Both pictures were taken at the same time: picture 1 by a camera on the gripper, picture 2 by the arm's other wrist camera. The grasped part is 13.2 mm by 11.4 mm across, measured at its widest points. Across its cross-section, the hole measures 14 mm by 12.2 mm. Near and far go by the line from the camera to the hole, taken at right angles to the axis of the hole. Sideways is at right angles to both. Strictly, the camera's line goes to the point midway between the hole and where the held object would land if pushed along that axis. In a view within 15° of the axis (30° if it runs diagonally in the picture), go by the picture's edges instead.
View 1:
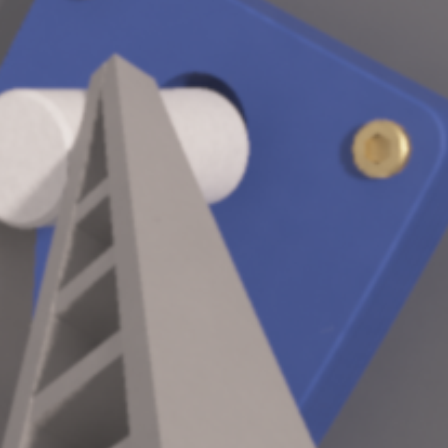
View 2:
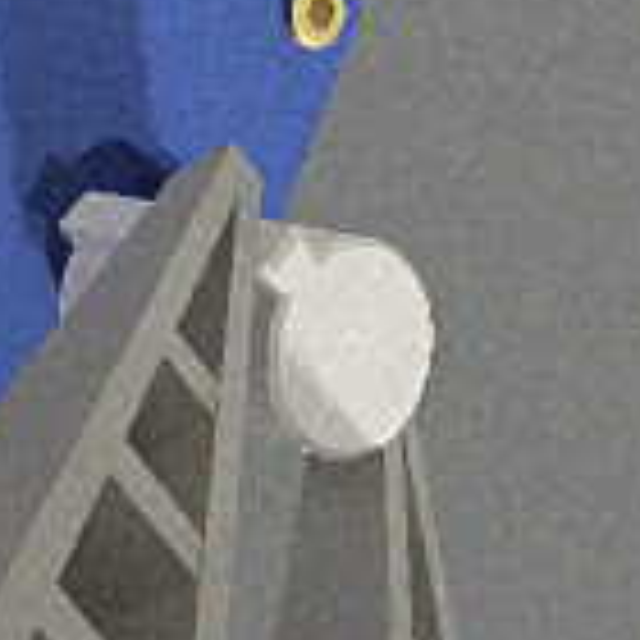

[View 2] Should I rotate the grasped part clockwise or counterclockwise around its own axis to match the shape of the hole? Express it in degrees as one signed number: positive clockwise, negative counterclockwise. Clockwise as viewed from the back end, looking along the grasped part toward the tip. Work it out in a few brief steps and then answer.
Across its tip, its midline runs from [79, 352] to [184, 230]
Matched to the hole, that would run from [100, 368] to [164, 214]
So it's rolled about 22° clockwise
Answer: -22
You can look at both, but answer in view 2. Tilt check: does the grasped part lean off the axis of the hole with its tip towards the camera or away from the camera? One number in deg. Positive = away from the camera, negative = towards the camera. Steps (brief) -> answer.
If it were straight, the grasped part would be seen about 36° from end-on
It's seen about 30° from end-on
Its back end leans 36 - 30 = 6° towards the camera, so its tip points away from the camera
Answer: +6
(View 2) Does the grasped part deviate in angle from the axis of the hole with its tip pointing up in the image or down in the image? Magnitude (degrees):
Down, 2 degrees
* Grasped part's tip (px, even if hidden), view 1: [199, 146]
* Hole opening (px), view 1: [193, 131]
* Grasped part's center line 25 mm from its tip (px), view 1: [23, 158]
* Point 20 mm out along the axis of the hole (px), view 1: [75, 119]
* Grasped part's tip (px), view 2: [133, 289]
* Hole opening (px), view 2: [121, 224]
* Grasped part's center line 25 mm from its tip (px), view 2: [349, 345]
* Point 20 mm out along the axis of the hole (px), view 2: [300, 273]
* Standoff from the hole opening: 4.3 mm
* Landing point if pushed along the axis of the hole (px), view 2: [99, 278]
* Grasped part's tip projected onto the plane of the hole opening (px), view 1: [221, 148]
